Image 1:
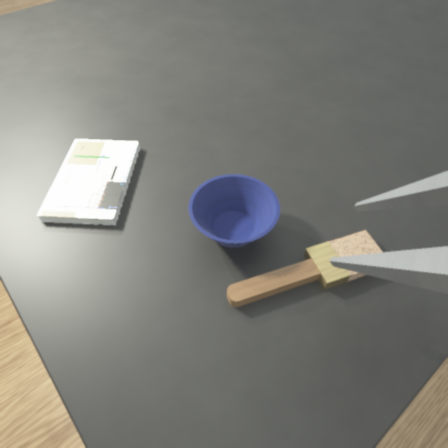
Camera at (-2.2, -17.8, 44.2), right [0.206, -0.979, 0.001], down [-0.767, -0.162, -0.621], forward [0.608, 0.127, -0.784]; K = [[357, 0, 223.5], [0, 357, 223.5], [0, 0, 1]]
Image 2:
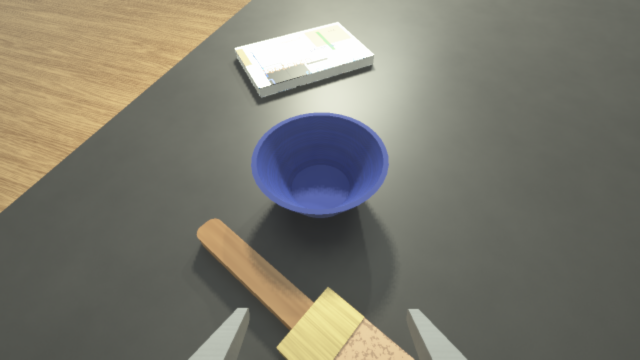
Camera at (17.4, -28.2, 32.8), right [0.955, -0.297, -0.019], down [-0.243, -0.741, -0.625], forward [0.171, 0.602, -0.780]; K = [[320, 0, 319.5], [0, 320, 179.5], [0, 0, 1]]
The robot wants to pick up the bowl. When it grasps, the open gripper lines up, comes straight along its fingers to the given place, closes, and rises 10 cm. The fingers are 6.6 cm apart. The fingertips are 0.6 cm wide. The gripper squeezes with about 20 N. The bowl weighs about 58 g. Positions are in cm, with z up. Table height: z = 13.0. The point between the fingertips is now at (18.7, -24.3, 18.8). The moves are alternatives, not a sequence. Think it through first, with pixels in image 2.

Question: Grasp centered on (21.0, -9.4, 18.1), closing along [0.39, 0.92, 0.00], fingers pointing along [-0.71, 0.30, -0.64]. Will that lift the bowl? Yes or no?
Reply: Open fingertips: (286, 134) and (300, 77)
Their height above the table: 5.1 cm
Way in: clear.
Between the pads: nothing. They close 1.4 cm to the side of it.
Answer: No

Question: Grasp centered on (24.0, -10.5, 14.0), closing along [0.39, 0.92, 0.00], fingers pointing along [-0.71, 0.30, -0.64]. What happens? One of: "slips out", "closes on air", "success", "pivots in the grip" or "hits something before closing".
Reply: Open fingertips: (334, 175) and (339, 118)
Their height above the table: 1.0 cm
Way in: a finger hits the bowl at (387, 155).
Answer: hits something before closing
